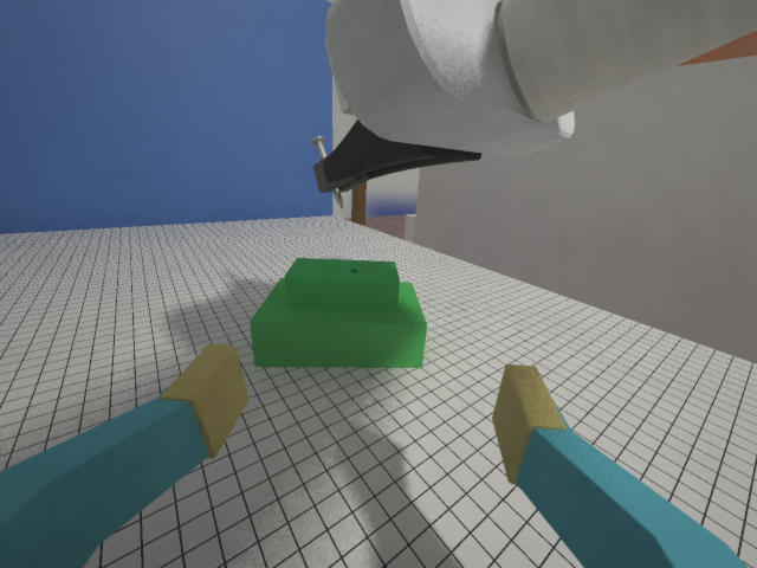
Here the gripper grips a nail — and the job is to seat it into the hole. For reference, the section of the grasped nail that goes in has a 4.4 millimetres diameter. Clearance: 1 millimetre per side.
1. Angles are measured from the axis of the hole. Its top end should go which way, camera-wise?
Toward the camera.
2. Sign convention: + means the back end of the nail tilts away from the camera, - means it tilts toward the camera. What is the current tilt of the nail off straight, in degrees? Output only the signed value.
+27
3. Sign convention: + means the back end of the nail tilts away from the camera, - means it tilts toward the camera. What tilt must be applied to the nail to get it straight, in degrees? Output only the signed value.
-27
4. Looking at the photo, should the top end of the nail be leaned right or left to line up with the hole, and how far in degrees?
Right, 20°
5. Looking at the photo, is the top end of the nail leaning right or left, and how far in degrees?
Left, 20°
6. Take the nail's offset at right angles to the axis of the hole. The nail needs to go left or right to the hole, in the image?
Right
